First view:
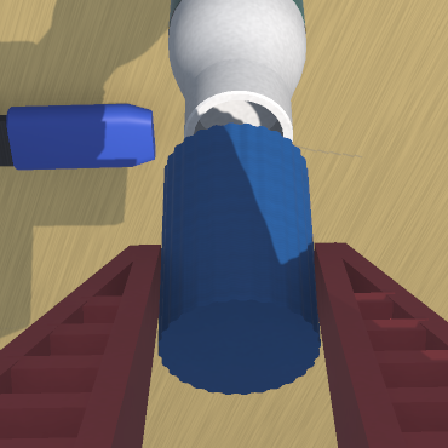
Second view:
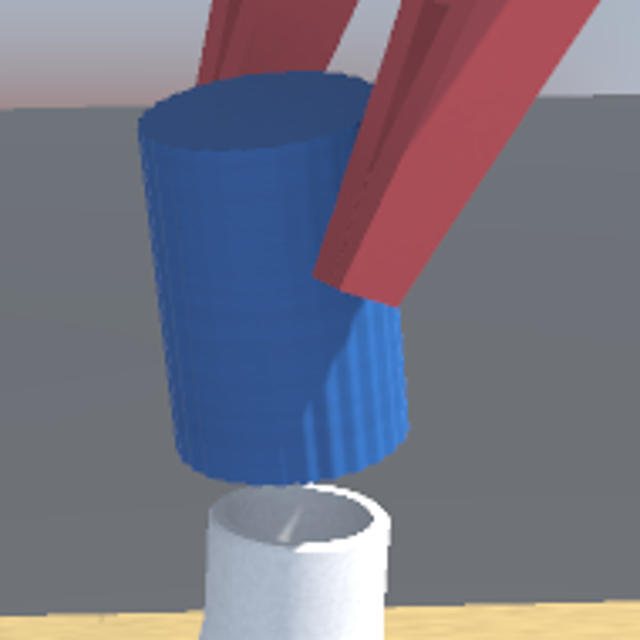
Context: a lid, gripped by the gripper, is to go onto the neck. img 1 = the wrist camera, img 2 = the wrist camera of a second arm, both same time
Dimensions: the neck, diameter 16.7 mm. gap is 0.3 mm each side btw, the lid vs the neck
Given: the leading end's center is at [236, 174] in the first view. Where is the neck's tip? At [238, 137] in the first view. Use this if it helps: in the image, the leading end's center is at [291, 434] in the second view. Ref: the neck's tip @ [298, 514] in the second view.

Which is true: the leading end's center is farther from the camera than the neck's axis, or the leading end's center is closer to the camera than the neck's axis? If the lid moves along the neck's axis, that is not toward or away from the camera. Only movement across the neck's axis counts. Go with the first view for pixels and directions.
Farther

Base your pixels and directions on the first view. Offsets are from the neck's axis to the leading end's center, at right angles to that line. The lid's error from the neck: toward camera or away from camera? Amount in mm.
Away from camera, 1 mm.

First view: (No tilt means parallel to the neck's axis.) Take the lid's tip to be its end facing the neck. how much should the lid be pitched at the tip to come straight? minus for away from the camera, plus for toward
-9°

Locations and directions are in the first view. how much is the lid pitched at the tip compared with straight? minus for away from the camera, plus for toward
+9°

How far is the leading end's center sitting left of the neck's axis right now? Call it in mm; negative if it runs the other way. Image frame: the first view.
0
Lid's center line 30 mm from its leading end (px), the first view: [239, 340]
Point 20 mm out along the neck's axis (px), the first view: [239, 220]
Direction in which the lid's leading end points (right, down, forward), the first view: [-0.03, -0.73, 0.68]
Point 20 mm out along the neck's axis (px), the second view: [309, 310]
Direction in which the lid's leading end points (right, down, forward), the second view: [0.17, 0.89, 0.43]
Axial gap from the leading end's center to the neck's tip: 8 mm
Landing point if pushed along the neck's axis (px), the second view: [286, 514]
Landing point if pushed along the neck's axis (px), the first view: [235, 143]

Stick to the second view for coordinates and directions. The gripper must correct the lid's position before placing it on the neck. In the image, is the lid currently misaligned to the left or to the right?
To the left
